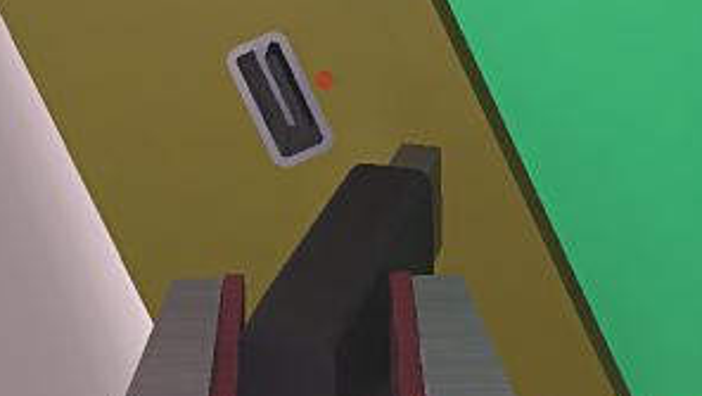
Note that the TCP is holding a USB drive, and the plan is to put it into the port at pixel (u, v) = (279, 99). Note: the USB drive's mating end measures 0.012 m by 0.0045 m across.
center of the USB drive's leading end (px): (422, 195)
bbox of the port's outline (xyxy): [234, 39, 325, 159]
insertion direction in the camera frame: [0.07, -0.14, 0.99]
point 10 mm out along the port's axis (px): (272, 126)
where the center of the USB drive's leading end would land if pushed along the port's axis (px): (421, 182)
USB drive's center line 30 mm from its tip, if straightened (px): (424, 306)
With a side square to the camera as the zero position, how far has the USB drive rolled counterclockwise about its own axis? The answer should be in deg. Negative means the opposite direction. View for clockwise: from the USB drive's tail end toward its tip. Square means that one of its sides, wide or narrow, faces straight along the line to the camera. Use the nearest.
28
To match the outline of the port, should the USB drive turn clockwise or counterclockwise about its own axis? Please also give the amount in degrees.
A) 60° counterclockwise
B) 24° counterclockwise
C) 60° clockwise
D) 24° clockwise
B
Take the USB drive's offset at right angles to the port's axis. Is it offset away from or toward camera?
Away
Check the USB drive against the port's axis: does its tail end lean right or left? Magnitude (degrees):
left, 14°
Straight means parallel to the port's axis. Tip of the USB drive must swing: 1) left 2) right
1
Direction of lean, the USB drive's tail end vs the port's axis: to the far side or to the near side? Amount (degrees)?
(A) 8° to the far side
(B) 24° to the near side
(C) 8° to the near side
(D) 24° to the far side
A
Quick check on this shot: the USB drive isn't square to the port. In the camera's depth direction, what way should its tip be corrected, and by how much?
Away from the camera, 8°
